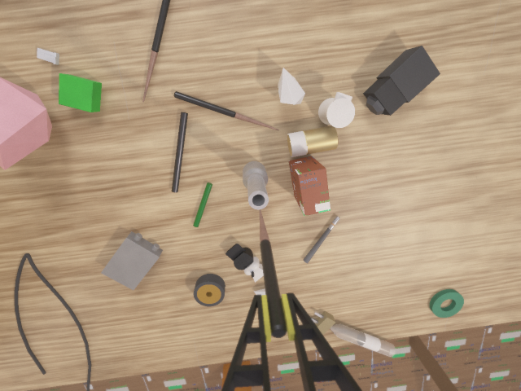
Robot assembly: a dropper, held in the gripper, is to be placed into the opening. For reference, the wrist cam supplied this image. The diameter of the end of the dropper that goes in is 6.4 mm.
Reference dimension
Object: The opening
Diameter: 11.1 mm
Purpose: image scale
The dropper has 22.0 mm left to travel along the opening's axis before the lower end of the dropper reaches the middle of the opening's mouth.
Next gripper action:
It's lined up and straight, so guide it straight in.
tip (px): [260, 210]
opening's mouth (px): [258, 200]
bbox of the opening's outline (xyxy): [252, 194, 264, 206]
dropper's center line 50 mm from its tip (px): [265, 243]
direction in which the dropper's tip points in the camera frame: [-0.06, -0.34, 0.94]
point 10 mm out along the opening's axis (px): [259, 204]
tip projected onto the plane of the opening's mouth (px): [258, 200]
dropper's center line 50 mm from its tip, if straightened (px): [265, 243]
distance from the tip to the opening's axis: 0.0 mm
